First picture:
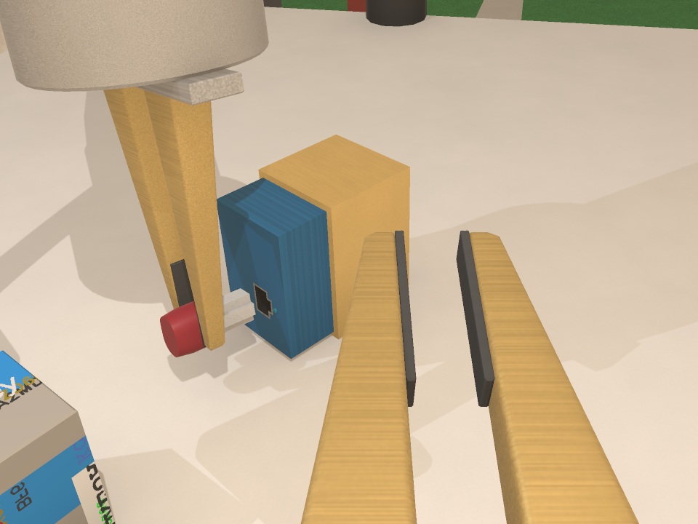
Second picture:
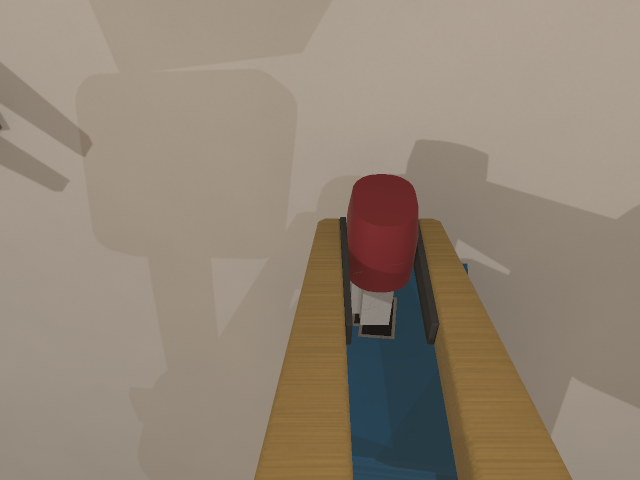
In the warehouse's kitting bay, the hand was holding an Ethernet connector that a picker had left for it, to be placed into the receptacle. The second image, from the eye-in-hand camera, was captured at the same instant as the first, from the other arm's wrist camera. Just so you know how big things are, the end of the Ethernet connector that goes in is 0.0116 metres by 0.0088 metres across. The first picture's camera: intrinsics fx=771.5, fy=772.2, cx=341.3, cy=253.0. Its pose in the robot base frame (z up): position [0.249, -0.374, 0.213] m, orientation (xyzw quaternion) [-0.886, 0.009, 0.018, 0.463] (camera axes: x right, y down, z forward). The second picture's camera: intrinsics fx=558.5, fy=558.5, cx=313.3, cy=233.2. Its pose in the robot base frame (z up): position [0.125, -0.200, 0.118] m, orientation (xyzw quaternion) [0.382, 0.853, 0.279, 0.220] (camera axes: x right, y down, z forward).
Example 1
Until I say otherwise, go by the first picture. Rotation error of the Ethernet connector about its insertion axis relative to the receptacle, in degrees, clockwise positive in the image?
-9

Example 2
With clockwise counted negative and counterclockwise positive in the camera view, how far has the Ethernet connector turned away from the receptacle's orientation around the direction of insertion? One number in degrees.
+9°

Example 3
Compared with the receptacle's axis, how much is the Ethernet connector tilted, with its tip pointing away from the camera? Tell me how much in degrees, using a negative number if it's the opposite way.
-2

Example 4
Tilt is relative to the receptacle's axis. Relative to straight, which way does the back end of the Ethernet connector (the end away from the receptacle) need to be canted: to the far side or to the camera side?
Camera side

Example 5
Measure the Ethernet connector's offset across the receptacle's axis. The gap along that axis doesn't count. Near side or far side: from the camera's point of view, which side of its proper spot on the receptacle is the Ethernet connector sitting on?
Near side

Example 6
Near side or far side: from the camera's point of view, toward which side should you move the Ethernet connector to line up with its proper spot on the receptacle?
Far side

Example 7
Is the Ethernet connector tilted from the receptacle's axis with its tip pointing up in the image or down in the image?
down

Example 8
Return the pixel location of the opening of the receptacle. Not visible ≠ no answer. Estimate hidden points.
(261, 300)

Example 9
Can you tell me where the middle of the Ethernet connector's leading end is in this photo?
(247, 303)

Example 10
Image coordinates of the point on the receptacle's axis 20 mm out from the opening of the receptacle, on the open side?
(220, 324)

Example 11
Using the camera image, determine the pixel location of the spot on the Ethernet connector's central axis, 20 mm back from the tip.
(202, 323)

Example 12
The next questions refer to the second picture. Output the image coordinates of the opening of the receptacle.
(378, 316)

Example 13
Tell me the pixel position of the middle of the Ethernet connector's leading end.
(372, 305)

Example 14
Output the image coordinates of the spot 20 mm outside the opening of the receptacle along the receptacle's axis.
(377, 258)

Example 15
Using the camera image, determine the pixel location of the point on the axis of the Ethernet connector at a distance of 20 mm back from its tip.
(379, 247)

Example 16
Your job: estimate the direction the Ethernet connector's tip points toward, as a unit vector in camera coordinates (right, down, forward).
[0.00, 0.72, 0.70]

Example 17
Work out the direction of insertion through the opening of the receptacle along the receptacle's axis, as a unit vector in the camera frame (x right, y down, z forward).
[0.08, 0.76, 0.64]

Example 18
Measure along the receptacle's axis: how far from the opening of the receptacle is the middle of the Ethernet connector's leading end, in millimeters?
7 mm

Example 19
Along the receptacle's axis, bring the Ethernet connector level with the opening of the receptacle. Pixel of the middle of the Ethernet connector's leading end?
(373, 326)

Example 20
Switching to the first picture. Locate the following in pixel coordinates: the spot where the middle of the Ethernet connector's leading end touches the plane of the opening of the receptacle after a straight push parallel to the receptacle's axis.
(262, 295)
